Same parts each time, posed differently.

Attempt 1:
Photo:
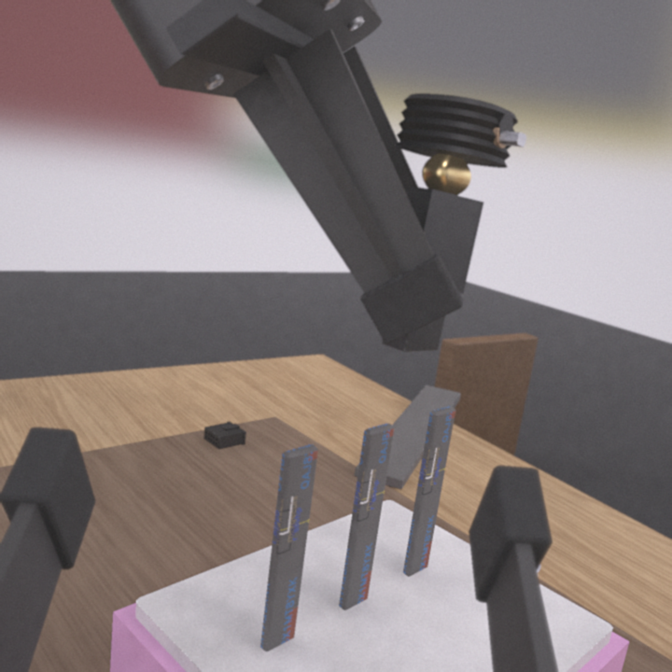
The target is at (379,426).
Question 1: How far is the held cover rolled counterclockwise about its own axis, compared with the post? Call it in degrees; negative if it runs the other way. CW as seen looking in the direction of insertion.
3
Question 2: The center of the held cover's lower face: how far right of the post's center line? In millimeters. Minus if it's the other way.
5.3
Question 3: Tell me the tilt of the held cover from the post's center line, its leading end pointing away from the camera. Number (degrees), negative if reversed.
-4
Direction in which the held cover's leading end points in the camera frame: [-0.19, 0.96, 0.19]

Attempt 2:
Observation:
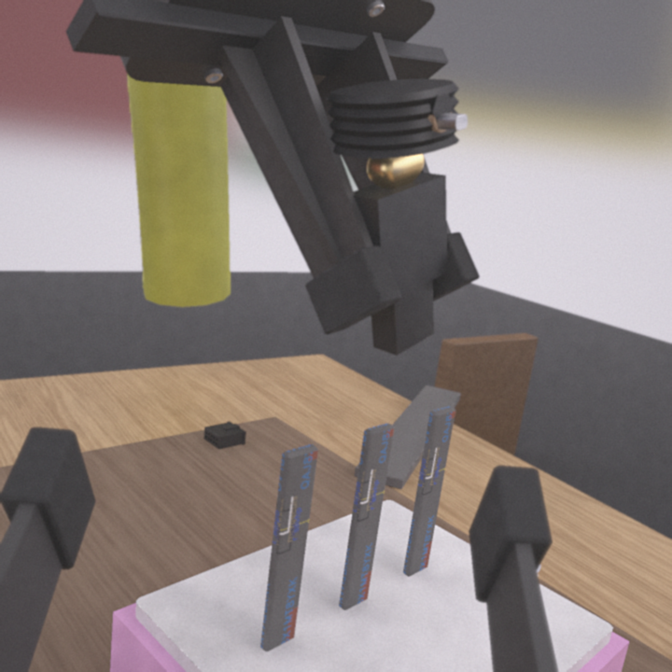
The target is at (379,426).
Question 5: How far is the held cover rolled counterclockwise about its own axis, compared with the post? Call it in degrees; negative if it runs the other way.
1
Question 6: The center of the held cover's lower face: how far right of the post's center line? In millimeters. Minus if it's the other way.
3.2
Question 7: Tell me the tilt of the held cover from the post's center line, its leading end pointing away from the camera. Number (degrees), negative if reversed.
13
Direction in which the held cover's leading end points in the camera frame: [0.08, 0.90, 0.43]

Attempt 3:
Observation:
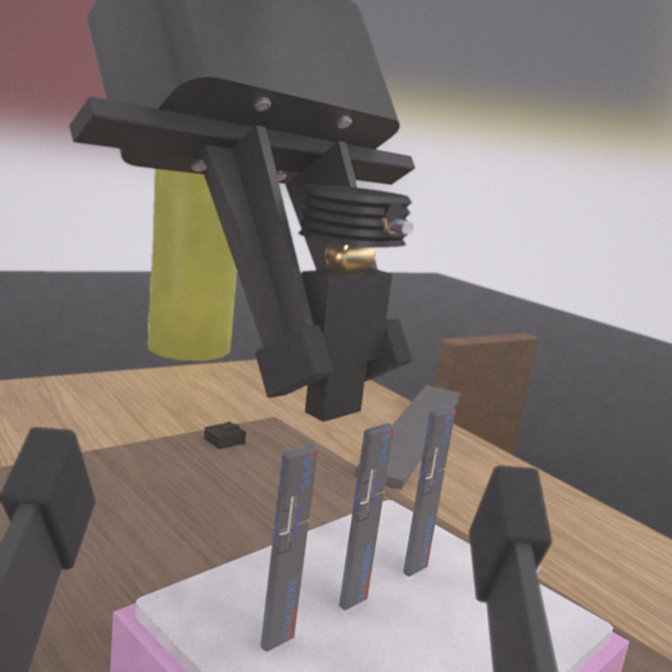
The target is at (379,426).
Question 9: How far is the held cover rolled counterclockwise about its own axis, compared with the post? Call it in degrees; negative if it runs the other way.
0
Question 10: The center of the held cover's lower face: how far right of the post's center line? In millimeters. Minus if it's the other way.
-14.8
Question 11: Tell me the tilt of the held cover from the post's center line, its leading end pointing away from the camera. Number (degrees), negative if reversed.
1
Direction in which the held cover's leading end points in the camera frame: [-0.10, 0.96, 0.27]

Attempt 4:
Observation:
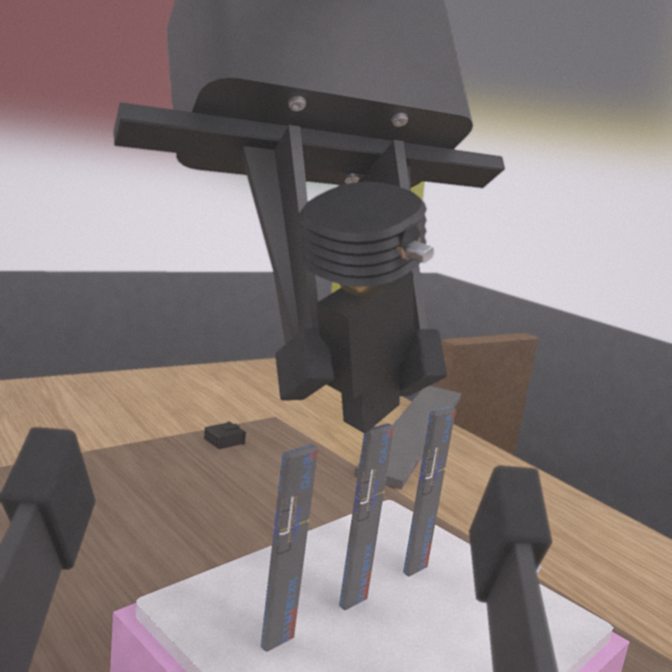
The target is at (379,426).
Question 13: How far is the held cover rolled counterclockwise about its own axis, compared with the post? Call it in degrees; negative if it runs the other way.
4
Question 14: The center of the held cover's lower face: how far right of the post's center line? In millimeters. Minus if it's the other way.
-2.9
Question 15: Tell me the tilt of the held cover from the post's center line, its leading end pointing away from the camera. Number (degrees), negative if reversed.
22
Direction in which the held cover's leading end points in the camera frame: [0.06, 0.82, 0.58]

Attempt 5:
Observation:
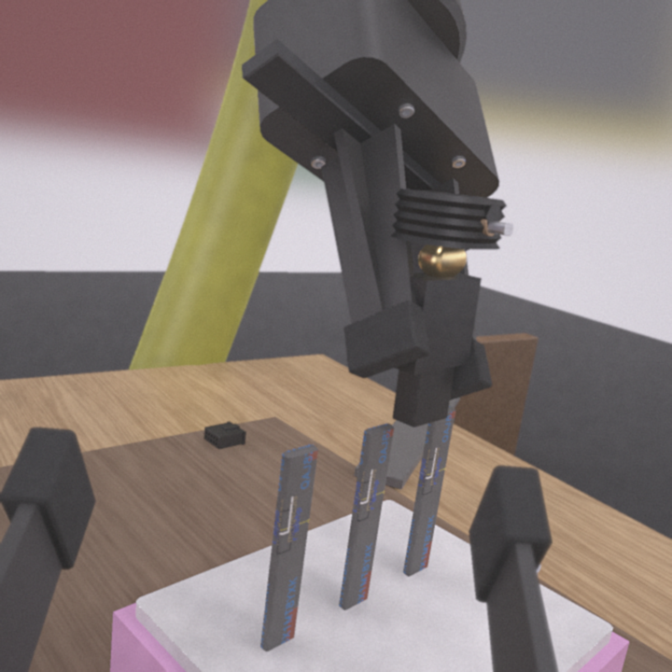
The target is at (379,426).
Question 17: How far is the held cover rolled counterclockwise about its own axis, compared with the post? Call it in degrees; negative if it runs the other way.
0
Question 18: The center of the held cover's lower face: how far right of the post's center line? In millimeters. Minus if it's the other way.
11.6
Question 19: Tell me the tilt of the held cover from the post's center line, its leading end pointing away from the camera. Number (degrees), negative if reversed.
-1
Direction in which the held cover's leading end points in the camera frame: [-0.11, 0.97, 0.23]

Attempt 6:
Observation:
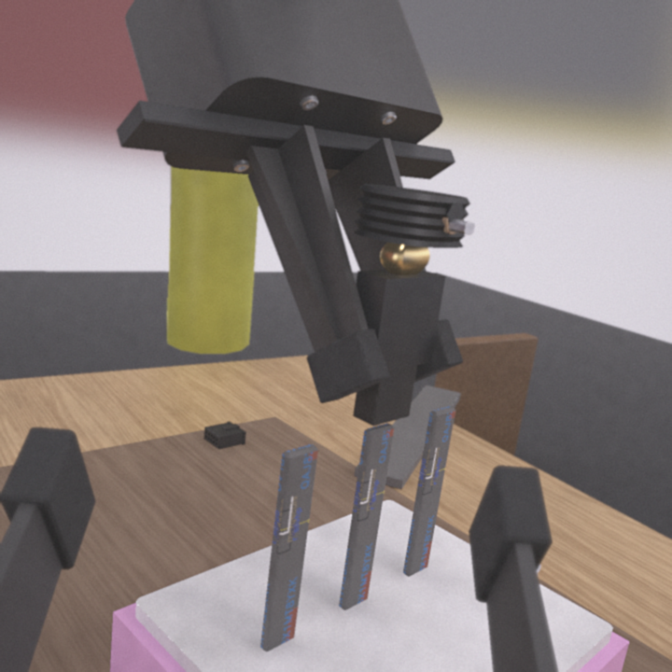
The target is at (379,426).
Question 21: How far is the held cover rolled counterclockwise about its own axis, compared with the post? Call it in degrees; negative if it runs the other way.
0
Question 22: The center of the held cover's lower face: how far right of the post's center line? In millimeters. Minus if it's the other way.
0.0
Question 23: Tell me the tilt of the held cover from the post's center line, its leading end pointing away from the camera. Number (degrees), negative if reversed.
0
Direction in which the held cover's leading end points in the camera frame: [-0.12, 0.96, 0.25]

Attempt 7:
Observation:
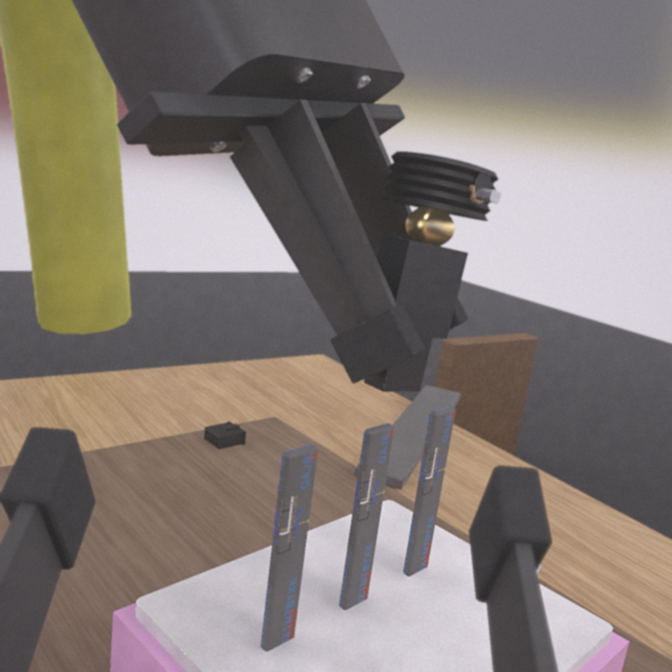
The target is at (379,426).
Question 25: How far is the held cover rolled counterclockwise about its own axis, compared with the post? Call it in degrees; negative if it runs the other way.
-4
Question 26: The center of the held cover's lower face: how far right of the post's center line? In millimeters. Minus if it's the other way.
1.9
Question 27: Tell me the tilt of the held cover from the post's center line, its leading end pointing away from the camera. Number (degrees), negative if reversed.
-5
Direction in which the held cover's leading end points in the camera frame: [-0.21, 0.96, 0.16]
